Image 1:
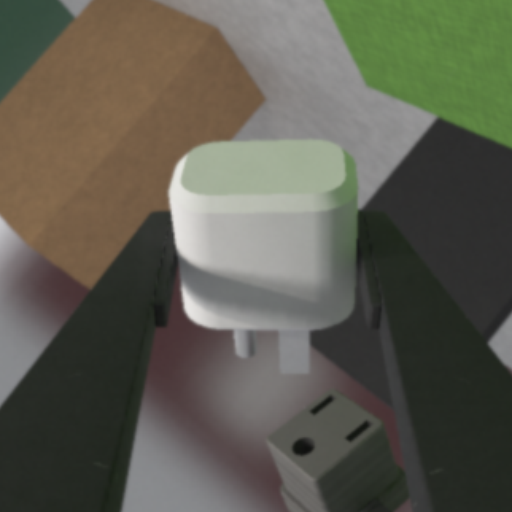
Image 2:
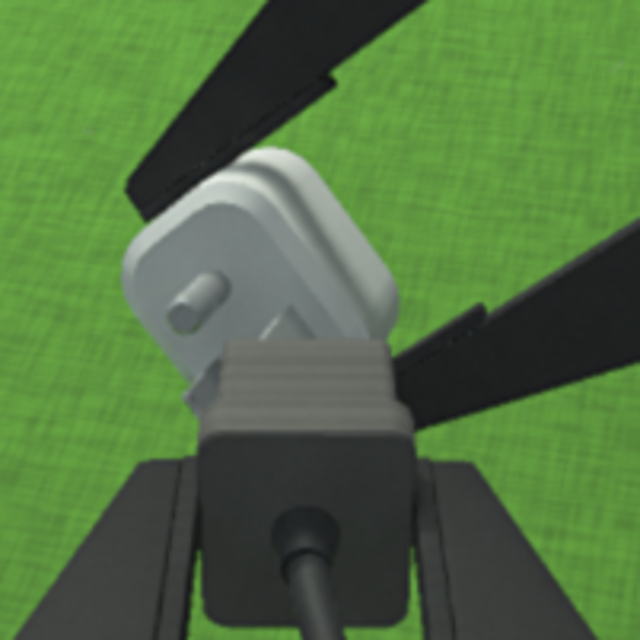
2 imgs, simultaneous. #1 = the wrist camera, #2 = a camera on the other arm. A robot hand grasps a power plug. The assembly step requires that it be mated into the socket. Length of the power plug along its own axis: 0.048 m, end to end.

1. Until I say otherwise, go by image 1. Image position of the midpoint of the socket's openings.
[323, 430]

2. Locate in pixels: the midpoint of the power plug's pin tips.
[272, 352]

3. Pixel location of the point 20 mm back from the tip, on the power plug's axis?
[269, 282]

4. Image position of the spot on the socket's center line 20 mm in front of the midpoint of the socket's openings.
[299, 365]

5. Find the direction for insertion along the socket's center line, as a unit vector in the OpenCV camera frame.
[0.32, 0.81, 0.49]

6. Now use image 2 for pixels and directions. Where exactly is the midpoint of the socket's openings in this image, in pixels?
[306, 420]

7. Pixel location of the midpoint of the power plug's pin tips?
[212, 355]

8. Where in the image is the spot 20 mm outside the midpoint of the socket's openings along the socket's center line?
[306, 343]

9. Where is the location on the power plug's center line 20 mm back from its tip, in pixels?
[248, 313]

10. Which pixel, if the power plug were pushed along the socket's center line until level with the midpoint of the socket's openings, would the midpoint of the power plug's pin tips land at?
[203, 422]

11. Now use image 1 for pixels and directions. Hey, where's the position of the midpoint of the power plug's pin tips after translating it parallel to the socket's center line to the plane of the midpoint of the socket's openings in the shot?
[293, 406]

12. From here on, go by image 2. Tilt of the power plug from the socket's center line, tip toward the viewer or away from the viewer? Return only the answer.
Toward

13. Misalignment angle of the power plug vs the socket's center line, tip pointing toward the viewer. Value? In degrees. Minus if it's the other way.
9

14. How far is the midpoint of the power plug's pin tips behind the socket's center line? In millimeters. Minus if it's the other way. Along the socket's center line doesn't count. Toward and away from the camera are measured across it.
1

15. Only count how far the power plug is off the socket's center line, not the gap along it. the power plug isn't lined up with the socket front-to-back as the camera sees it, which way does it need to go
forward, toward the camera

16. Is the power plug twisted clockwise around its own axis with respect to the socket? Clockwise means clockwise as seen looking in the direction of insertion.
Yes

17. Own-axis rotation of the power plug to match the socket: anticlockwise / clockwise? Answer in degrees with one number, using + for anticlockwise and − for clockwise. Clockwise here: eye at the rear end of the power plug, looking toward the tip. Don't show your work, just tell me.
39

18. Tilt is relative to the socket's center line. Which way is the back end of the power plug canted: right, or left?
It's canted right.

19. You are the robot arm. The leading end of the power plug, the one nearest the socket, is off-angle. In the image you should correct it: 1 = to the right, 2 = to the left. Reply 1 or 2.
1

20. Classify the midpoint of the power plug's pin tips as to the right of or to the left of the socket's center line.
Left

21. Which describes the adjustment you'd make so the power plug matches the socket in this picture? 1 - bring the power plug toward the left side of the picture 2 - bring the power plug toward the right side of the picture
2
